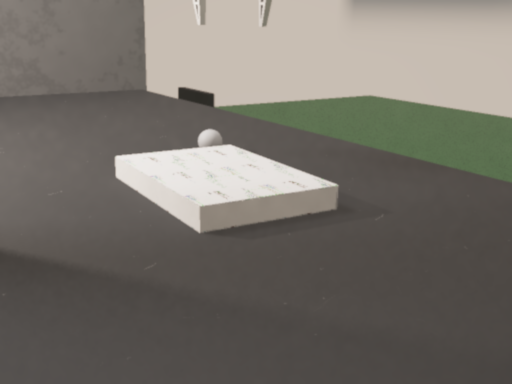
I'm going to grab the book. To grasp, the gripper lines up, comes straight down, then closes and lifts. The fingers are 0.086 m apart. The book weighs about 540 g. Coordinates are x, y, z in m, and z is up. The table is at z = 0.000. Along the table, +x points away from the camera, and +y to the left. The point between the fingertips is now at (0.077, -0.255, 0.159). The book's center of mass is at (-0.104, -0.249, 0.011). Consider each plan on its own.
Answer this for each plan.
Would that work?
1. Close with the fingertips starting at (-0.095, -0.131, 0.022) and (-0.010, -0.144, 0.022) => No
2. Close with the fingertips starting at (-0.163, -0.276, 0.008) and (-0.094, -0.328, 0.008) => No
